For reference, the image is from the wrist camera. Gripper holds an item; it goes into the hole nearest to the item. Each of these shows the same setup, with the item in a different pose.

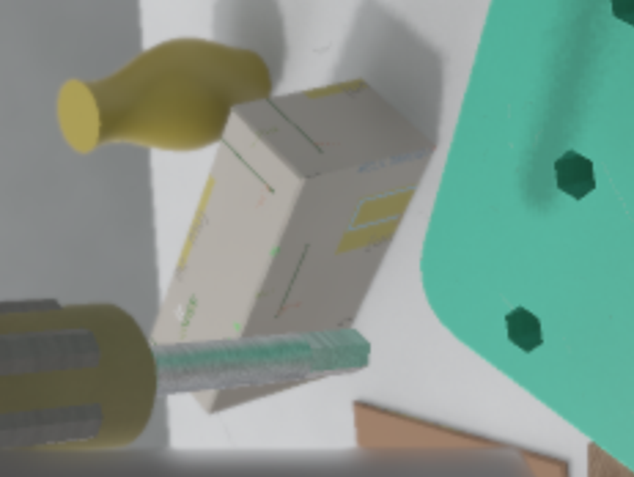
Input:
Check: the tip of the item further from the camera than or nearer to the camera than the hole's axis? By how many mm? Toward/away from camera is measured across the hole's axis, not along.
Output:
1 mm further

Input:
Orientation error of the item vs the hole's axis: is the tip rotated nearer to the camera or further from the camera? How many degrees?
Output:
10° further

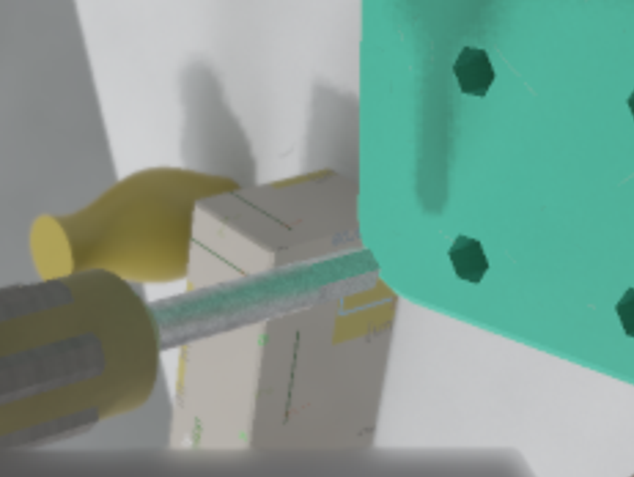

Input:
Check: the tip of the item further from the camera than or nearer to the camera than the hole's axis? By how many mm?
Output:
5 mm further

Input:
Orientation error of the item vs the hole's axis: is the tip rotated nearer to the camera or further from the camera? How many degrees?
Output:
5° further

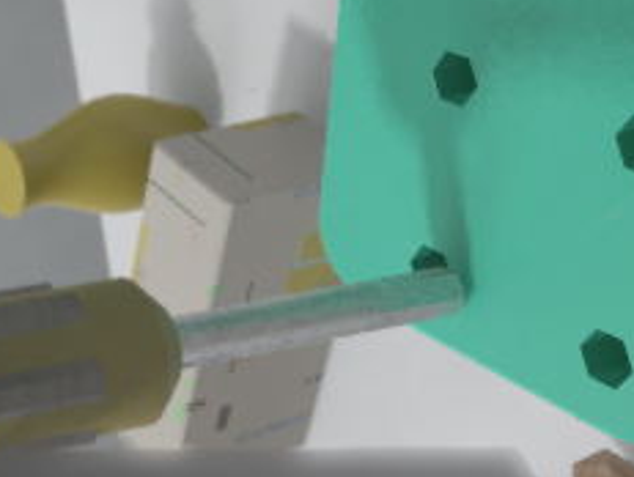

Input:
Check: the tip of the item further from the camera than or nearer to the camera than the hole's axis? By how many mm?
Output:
3 mm nearer

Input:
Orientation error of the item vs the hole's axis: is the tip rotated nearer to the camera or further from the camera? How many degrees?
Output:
8° nearer

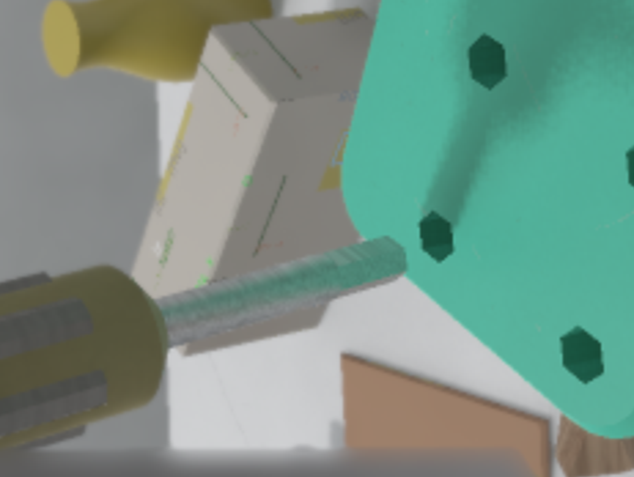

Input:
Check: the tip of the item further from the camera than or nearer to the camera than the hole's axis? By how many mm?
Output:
2 mm further

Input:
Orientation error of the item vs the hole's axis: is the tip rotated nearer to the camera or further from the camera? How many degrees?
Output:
4° further
